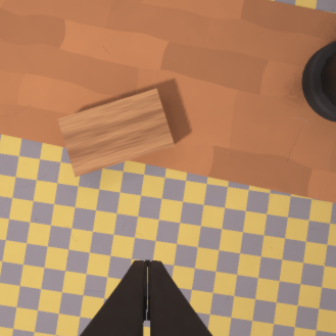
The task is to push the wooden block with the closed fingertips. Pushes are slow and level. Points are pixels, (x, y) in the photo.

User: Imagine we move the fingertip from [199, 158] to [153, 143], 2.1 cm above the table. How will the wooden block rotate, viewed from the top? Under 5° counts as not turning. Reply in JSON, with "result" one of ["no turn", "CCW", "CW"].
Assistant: {"result": "CCW"}
